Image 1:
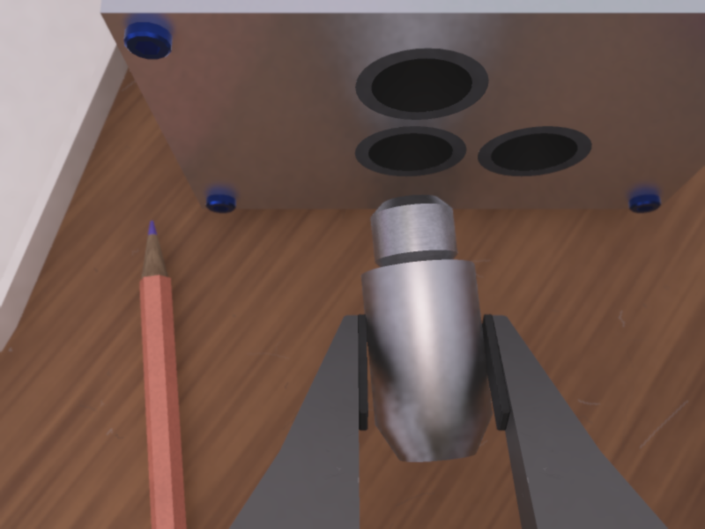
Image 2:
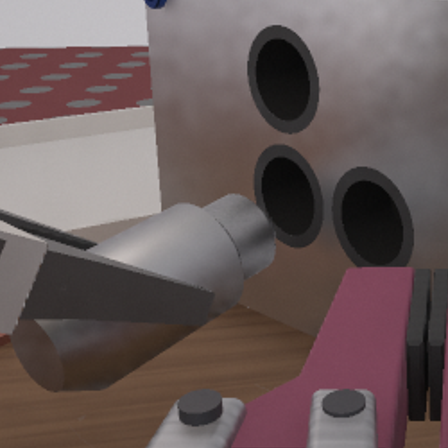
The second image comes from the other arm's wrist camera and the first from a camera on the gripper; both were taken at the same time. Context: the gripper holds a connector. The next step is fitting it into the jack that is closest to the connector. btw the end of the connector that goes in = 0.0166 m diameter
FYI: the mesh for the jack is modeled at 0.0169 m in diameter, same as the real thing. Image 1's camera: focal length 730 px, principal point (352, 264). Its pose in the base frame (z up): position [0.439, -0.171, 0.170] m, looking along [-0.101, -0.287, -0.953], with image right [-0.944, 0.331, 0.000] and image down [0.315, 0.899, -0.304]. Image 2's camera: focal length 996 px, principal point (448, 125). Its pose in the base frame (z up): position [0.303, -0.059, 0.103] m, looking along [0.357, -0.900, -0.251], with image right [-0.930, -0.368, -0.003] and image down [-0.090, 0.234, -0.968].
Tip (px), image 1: (410, 202)
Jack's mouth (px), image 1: (410, 153)
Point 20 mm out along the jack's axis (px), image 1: (412, 247)
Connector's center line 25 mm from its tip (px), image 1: (423, 325)
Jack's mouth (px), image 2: (287, 196)
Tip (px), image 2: (254, 226)
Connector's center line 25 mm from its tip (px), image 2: (156, 283)
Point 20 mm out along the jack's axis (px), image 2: (207, 221)
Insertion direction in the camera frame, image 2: [0.65, -0.19, 0.73]
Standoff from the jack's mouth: 8.9 mm
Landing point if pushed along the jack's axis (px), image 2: (288, 215)
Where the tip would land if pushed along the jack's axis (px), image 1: (409, 162)

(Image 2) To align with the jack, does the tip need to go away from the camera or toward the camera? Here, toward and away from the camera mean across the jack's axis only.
Toward

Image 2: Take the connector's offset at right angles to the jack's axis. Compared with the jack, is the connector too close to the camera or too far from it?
Too far

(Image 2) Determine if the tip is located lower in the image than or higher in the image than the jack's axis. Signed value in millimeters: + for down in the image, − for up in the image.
3.8

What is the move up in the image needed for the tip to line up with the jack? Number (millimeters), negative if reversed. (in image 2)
3.8

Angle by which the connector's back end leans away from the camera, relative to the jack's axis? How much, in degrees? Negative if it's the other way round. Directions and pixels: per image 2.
-2

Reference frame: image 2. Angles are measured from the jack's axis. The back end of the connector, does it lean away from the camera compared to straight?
No

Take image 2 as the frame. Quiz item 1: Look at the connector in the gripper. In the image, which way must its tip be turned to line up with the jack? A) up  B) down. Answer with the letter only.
B

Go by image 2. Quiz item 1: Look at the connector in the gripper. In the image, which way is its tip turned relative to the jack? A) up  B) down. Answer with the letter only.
A
